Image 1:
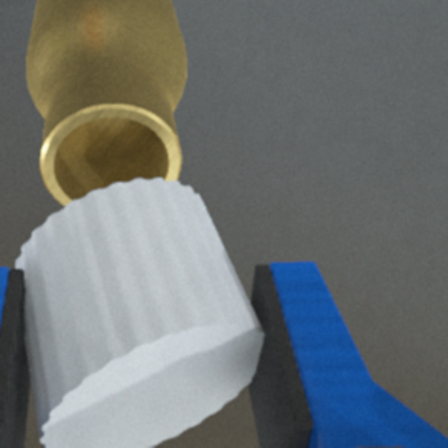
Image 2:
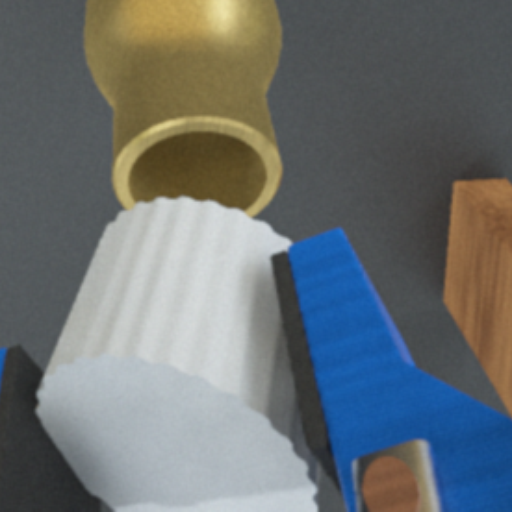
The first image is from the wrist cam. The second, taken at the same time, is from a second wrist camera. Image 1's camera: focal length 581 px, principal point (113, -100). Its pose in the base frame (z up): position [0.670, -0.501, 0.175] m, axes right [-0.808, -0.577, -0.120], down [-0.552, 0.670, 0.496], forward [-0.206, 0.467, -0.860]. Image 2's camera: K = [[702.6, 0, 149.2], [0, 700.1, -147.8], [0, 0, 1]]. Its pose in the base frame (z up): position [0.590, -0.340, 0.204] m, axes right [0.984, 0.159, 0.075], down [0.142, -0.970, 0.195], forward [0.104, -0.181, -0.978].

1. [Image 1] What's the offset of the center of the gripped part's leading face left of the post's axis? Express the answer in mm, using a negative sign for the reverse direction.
+0.2
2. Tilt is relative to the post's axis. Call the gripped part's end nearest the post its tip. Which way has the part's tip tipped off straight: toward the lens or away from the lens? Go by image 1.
Toward the lens, by 13°.
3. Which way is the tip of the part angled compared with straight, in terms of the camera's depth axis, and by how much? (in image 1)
Toward the camera, 13°
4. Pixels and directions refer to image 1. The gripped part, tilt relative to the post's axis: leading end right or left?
Left
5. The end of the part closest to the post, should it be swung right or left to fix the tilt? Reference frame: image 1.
It should be swung right.
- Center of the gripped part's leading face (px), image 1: (113, 245)
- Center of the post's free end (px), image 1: (111, 165)
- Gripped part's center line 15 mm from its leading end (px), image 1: (144, 344)
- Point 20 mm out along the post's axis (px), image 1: (115, 255)
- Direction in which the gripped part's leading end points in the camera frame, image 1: [-0.29, -0.47, 0.83]
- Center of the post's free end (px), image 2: (197, 180)
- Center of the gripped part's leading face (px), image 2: (209, 287)
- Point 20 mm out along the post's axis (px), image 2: (210, 305)
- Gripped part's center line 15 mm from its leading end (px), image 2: (182, 399)
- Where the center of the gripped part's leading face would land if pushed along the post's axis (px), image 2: (197, 179)
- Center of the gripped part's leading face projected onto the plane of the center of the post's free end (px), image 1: (110, 167)
